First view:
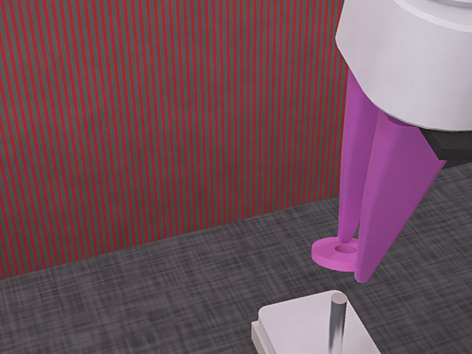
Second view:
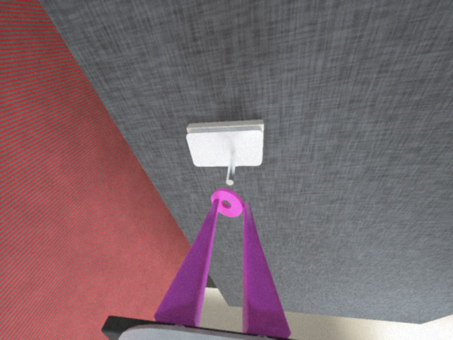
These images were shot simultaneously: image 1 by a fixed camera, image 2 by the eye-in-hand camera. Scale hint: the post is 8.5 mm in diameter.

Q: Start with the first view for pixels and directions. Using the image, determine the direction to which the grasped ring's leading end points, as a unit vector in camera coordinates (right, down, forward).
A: [-0.03, 0.95, 0.30]
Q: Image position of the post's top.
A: (339, 298)
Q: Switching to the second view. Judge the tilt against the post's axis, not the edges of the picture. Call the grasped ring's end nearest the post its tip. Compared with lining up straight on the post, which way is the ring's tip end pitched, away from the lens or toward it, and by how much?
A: Away from the lens, 5°
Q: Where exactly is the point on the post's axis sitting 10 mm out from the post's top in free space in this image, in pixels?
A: (229, 188)
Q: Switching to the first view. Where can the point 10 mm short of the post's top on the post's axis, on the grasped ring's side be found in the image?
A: (340, 284)
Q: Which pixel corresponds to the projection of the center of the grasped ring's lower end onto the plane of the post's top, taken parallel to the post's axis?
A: (341, 298)
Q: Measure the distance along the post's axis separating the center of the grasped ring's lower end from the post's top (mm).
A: 28 mm
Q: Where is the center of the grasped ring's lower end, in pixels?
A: (345, 258)
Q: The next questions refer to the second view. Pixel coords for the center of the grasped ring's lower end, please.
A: (228, 201)
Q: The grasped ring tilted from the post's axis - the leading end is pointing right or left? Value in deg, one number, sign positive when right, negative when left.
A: +18
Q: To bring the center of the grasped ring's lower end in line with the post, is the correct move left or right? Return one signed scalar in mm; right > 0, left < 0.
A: -1
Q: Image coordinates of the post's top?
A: (229, 182)
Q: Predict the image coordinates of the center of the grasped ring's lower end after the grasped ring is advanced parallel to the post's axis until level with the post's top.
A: (230, 182)
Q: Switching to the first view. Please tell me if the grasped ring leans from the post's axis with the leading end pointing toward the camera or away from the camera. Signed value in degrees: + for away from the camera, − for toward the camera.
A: -19
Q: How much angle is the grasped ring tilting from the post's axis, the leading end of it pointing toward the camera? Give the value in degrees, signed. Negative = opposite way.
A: +19
